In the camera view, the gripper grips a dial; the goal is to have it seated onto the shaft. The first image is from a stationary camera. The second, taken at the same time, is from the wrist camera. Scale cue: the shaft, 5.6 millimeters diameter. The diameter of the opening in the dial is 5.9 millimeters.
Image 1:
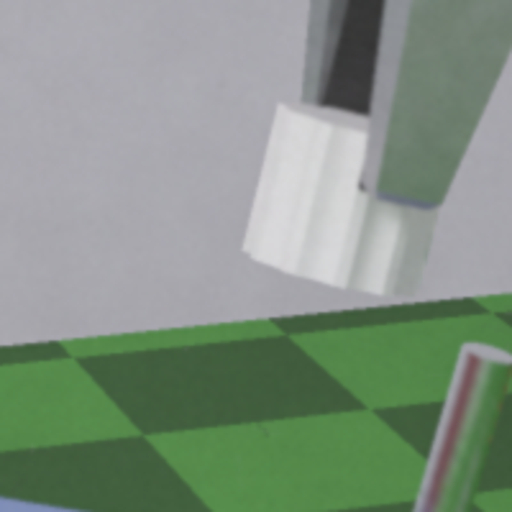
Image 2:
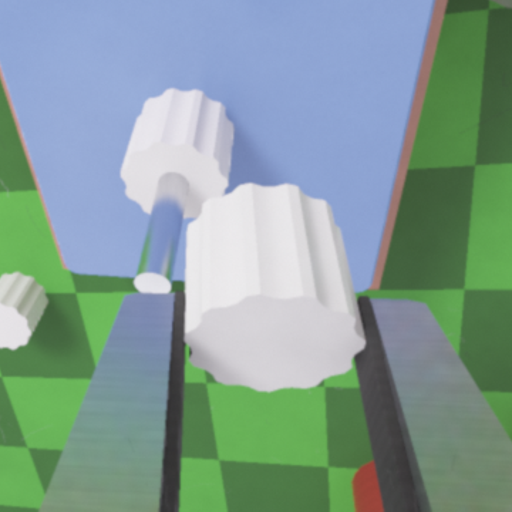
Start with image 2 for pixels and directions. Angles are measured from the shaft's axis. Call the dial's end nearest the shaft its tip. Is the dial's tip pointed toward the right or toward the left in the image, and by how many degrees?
Toward the left, 6°
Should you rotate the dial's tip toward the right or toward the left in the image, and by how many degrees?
Toward the right, 6°
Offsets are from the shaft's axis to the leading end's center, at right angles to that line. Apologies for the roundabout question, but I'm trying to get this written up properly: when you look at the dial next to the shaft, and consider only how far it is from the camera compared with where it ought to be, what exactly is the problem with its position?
It's too close to the camera
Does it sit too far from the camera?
No.
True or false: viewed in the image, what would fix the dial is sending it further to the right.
False
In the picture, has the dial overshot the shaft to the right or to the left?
It has overshot to the right.
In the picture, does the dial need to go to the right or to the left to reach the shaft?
It needs to go to the left.
